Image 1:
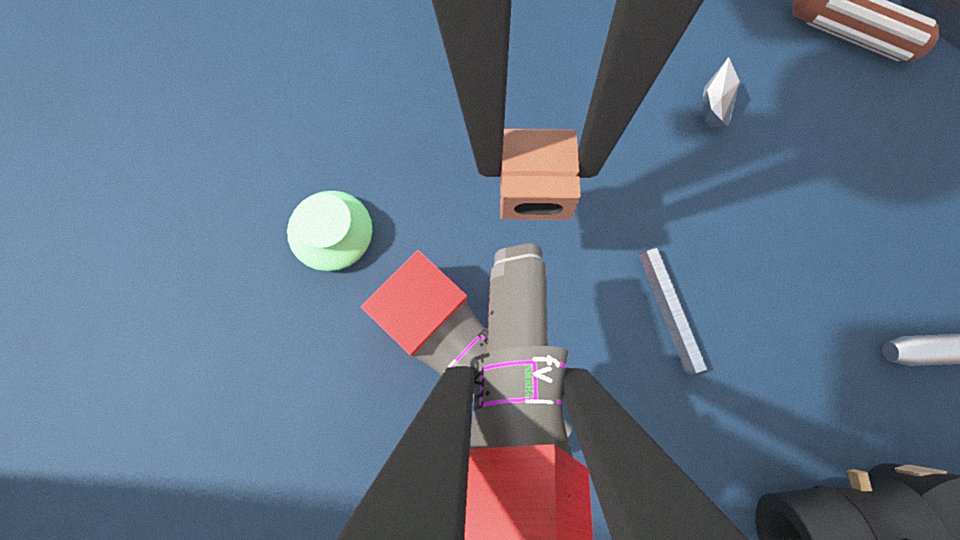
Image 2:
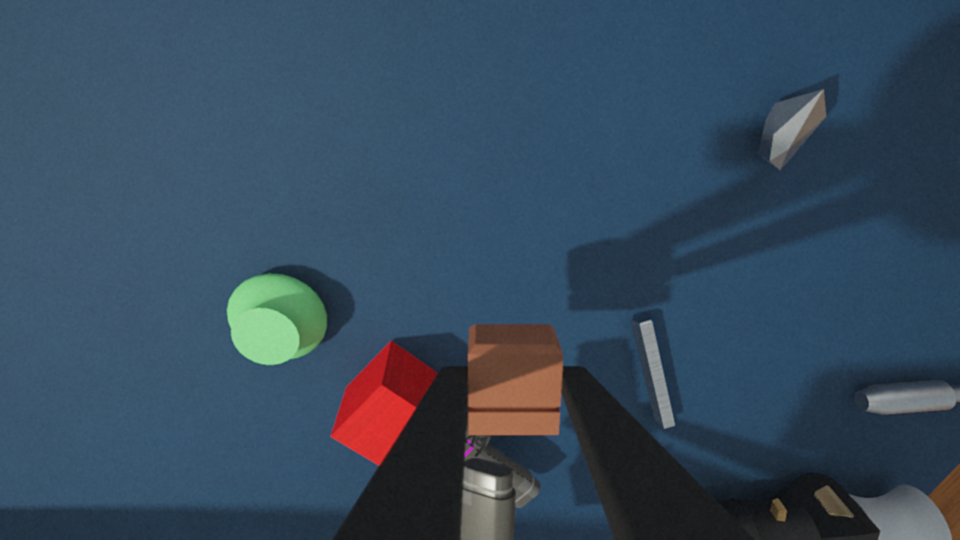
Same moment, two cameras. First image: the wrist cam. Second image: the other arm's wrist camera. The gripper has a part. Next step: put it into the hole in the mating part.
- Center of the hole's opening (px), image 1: (538, 209)
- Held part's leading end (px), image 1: (518, 252)
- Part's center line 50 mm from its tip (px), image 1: (516, 430)
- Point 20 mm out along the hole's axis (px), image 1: (540, 272)
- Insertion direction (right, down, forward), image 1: [0.02, -0.94, 0.34]
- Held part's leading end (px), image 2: (487, 467)
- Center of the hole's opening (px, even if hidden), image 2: (511, 418)
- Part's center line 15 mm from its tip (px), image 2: (485, 519)
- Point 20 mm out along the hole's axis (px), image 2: (510, 481)
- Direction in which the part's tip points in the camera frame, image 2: [0.03, -0.99, -0.11]
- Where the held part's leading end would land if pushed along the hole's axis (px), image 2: (487, 420)
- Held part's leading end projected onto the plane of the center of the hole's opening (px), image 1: (517, 207)
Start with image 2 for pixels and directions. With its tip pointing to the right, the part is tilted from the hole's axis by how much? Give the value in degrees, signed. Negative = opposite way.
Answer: 1
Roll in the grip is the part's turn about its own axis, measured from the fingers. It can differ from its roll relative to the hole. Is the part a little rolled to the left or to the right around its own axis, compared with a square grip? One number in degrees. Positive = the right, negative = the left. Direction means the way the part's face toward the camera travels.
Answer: -26
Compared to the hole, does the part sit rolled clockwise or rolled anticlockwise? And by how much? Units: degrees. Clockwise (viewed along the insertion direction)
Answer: Anticlockwise, 26°
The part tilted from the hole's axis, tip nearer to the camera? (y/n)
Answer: No
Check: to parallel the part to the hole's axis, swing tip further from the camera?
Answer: No
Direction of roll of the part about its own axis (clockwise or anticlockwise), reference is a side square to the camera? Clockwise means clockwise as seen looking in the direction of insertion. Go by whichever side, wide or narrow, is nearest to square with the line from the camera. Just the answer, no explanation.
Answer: Anticlockwise
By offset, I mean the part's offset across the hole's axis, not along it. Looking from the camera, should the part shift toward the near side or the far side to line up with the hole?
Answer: Far side
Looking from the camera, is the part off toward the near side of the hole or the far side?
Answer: Near side
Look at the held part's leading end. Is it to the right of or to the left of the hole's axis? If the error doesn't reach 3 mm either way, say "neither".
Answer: Left
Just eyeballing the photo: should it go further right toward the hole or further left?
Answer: It should go further right.
